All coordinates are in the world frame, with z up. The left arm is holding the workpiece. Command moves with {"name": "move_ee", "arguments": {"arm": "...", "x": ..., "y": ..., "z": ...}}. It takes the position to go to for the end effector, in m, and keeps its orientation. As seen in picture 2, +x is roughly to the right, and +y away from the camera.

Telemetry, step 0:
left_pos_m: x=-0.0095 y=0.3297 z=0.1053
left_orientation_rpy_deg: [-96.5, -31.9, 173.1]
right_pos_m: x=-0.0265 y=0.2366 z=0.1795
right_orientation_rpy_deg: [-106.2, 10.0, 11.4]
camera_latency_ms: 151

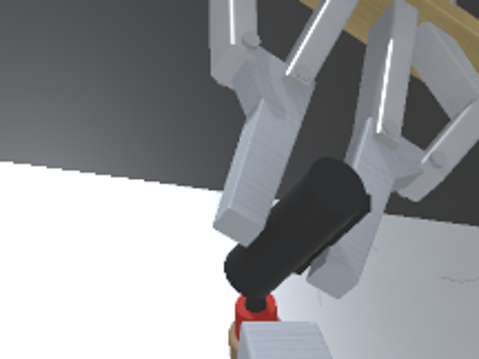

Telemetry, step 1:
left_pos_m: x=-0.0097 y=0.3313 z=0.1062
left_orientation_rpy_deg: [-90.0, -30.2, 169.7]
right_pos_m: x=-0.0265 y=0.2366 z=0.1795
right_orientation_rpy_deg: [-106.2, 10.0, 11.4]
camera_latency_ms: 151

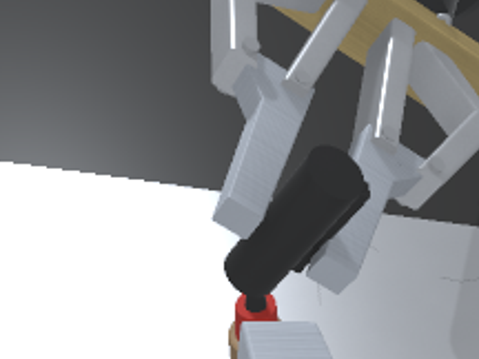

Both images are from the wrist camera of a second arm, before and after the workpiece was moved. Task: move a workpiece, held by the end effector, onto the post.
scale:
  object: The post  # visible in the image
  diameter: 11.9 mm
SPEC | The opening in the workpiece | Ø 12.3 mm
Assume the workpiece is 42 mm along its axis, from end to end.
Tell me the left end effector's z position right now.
0.1062 m
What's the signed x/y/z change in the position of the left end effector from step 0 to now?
x=-0.0002 y=0.0016 z=0.0009
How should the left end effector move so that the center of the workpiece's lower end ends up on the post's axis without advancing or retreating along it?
{"name": "move_ee", "arguments": {"arm": "left", "x": -0.0088, "y": 0.3334, "z": 0.1062}}
